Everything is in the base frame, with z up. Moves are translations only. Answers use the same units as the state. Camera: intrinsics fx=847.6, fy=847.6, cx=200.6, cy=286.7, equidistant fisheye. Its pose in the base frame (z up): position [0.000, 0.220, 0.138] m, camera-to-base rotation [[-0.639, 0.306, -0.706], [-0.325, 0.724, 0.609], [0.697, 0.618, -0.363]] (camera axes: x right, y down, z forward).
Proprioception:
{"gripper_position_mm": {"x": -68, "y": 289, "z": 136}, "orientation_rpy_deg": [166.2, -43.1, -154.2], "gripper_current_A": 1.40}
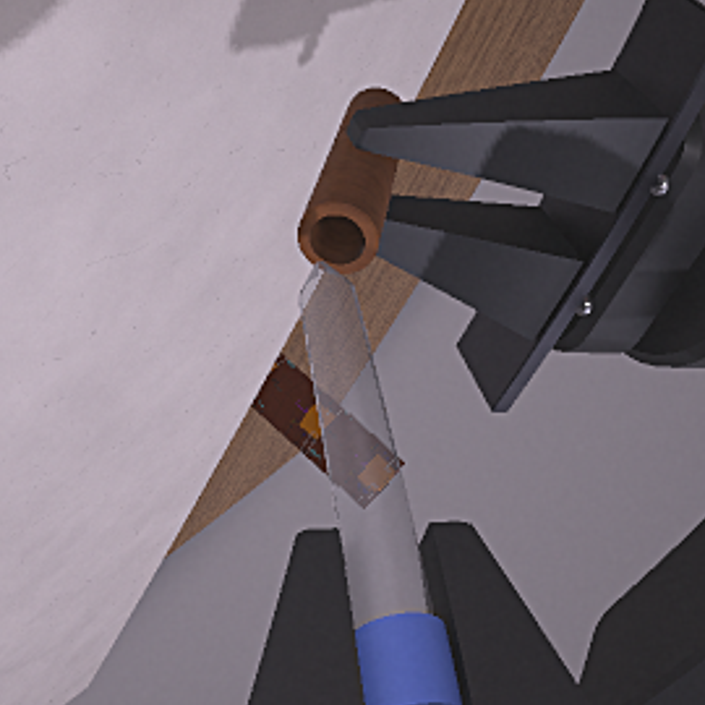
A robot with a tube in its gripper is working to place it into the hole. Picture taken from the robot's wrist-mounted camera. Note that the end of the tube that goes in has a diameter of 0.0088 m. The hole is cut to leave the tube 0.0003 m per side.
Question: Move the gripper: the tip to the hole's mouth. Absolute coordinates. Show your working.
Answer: Now at {"x": -68, "y": 289, "z": 136}
Move by {"x": -7, "y": -1, "z": -2}
x: -68 - 7 = -75
y: 289 - 1 = 288
z: 136 - 2 = 134
Answer: {"x": -75, "y": 288, "z": 134}
